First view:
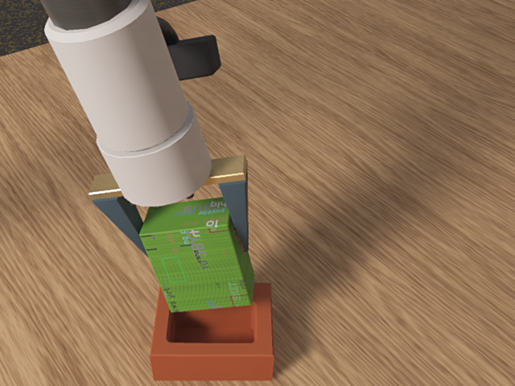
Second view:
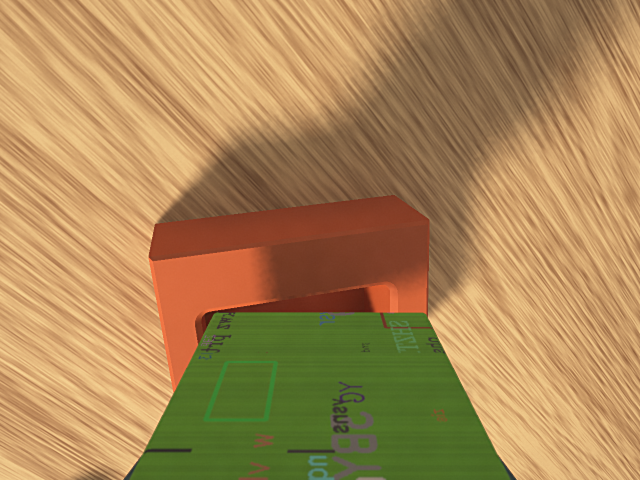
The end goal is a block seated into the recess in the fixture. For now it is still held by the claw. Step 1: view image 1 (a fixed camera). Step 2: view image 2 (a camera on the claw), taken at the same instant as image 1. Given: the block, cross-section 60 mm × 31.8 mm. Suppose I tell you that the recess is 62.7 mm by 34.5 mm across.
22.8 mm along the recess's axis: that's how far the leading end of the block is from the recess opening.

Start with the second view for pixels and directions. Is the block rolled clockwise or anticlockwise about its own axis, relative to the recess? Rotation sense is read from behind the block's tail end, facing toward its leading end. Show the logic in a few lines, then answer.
Across its leading end, its midline runs from (218, 363) to (421, 363)
Matched to the recess, that would run from (218, 369) to (421, 356)
So it's rolled about 4° clockwise
=> Clockwise
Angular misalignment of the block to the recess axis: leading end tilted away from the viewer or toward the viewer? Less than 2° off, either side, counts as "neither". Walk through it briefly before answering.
Leading end at (319, 363)
30 mm back along its center line: (319, 424)
If it were straight, that would be at (349, 432)
The difference has a component of 16.4 px toward the viewer
At about 3.37 px/mm, that's 16.4 / 3.37 = 4.9 mm
Its tail end leans asin(4.9 / 30) = 9° that way, so its leading end points away from the viewer
=> Away
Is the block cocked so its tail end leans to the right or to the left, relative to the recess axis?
Left
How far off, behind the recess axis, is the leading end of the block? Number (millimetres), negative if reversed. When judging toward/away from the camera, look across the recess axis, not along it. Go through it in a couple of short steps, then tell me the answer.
The second view: leading end at (319, 363), recess at (303, 346)
The first view: leading end at (213, 293), recess at (212, 321)
Let g be the gap along the axis, d the offset away from the second view's camera, and s the offset to the right in the second view
s ≈ 2.9 mm
In the second view it looks 6.1 mm out along the axis: 0.55 g + 0.84 d - 0.01 s = 6.1
In the first view it looks 20.0 mm out along the axis: 0.59 g - 0.79 d + 0.15 s = 20.0
Solving: g = 22.9 mm, d = -7.7 mm
=> -7.7
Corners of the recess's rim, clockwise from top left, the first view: (172, 302), (254, 303), (254, 341), (168, 340)
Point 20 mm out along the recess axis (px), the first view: (212, 304)
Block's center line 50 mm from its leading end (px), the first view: (196, 242)
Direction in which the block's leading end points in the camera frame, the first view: [0.20, 0.80, 0.57]
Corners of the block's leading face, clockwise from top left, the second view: (215, 313), (424, 313), (419, 410), (220, 410)
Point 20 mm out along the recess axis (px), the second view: (316, 381)
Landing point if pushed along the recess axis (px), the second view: (304, 325)
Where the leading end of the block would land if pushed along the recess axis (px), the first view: (214, 312)
